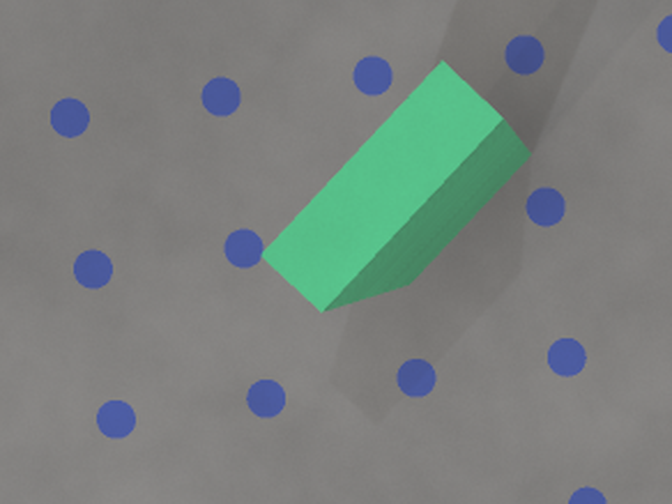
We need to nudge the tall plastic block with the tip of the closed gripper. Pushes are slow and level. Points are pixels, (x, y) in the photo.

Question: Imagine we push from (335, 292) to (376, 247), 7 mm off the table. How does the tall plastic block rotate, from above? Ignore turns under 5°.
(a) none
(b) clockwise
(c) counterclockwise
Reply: a
